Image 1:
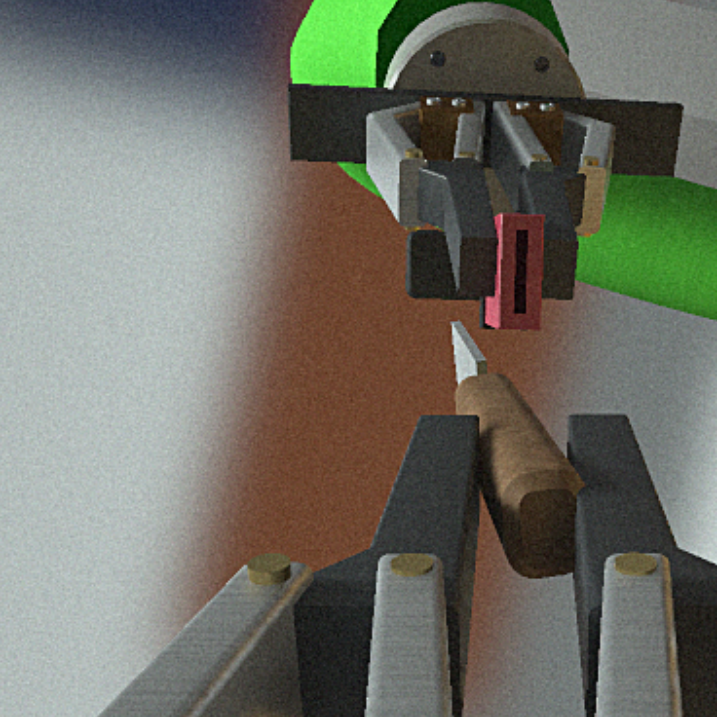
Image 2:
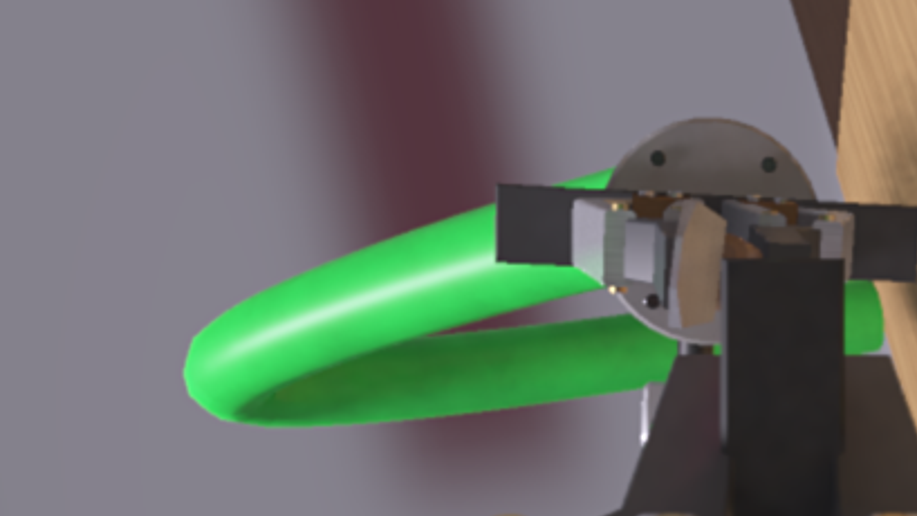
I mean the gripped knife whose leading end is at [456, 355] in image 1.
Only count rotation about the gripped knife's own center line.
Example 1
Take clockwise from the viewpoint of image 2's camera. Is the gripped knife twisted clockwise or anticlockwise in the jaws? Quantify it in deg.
Clockwise, 5.0°
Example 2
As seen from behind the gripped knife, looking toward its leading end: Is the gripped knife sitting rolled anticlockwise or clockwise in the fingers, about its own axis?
Anticlockwise
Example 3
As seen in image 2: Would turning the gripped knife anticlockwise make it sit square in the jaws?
Yes
